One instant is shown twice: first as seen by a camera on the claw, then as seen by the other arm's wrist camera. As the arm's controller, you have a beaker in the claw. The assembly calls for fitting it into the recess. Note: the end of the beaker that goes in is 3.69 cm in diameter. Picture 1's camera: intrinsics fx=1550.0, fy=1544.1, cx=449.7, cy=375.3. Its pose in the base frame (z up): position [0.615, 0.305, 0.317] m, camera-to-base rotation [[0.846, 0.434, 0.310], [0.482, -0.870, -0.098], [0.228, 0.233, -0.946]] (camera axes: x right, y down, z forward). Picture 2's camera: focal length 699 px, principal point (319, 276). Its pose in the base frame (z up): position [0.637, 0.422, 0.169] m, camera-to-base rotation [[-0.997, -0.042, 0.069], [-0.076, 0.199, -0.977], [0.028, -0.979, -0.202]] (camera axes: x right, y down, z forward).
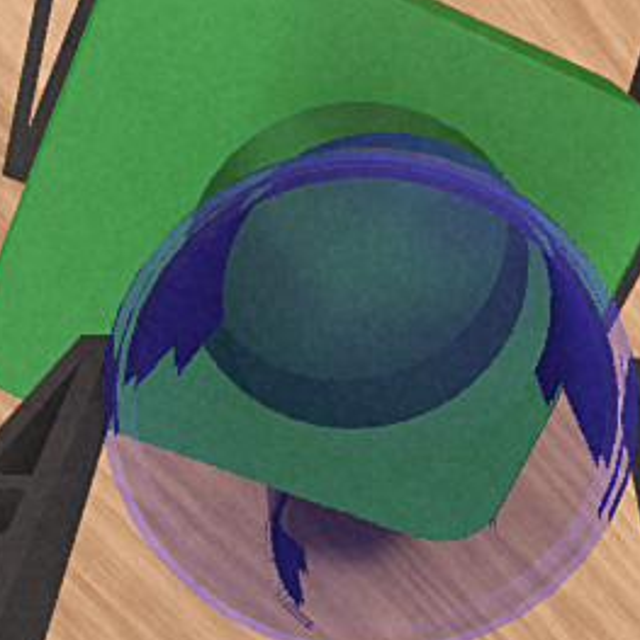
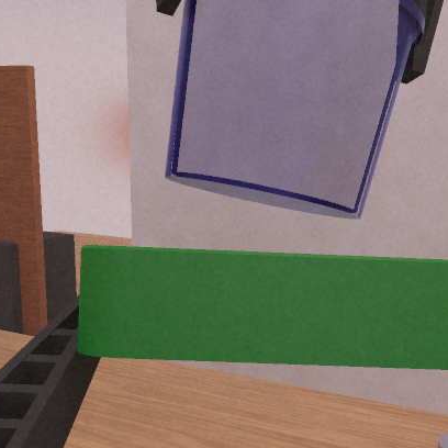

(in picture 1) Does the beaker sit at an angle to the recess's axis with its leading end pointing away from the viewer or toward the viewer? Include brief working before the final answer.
Leading end at (387, 303)
30 mm back along its center line: (373, 393)
If it were straight, that would be at (420, 419)
The difference has a component of 34.7 px toward the viewer
At about 10.19 px/mm, that's 34.7 / 10.19 = 3.4 mm
Its back end leans asin(3.4 / 30) = 7° that way, so its leading end points away from the viewer
=> away
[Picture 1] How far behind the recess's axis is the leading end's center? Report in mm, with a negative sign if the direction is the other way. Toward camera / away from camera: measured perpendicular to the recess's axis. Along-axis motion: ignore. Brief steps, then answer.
Picture 1: leading end at (387, 303), recess at (358, 272)
Picture 2: leading end at (264, 198), recess at (272, 254)
Let g be the gap along the axis, d the offset away from picture 1's camera, and s the offset to the right in picture 1
s ≈ 2.1 mm
In picture 1 it looks 3.9 mm out along the axis: 0.34 g + 0.94 d - 0.02 s = 3.9
In picture 2 it looks 10.2 mm out along the axis: 1.0 g - 0.01 d + 0.01 s = 10.2
Solving: g = 10.2 mm, d = 0.5 mm
=> 0.5
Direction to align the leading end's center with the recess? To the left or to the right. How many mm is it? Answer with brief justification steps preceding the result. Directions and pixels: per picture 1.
Leading end at (387, 303), recess at (358, 272)
Gap along the axis ≈ 10.2 mm
Pushed straight in, it lands at (378, 272)
Its miss has a component of 18.9 px to the right
Scale that way ≈ 8.87 px/mm
Offset = 18.9 / 8.87 = 2.1 mm
=> left, 2.1 mm
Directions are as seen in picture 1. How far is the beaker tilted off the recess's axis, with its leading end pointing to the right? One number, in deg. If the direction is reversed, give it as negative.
7
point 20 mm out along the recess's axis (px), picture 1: (374, 336)
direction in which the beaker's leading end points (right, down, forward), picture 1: [0.00, -0.31, 0.95]
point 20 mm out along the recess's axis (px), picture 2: (277, 147)
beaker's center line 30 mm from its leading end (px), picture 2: (296, 39)
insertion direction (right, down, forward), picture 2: [-0.04, 1.00, 0.02]
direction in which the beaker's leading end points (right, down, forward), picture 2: [-0.20, 0.98, 0.03]
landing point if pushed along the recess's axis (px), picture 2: (261, 253)
